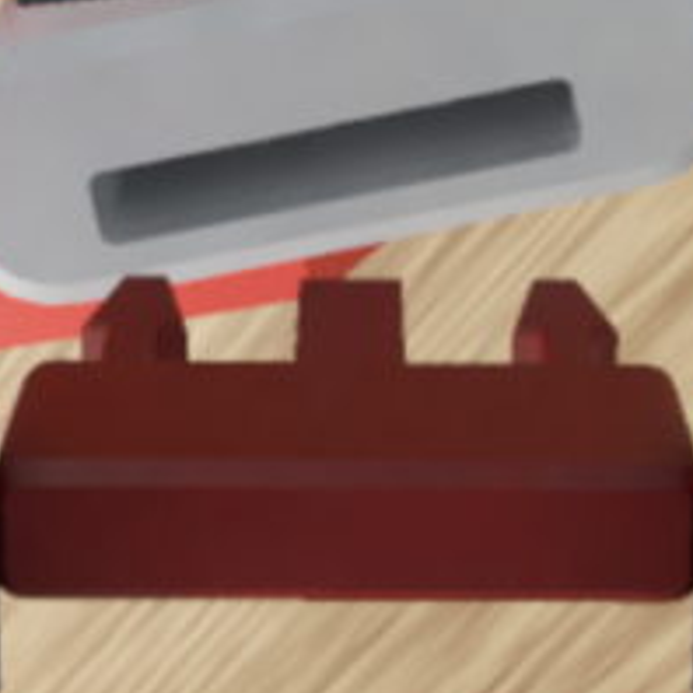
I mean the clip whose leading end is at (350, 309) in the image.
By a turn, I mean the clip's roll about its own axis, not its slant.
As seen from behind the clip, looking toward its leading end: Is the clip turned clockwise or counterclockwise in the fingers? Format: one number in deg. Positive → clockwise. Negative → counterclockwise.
0
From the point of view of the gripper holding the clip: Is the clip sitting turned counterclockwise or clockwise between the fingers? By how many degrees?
0°
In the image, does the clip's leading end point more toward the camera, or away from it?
away
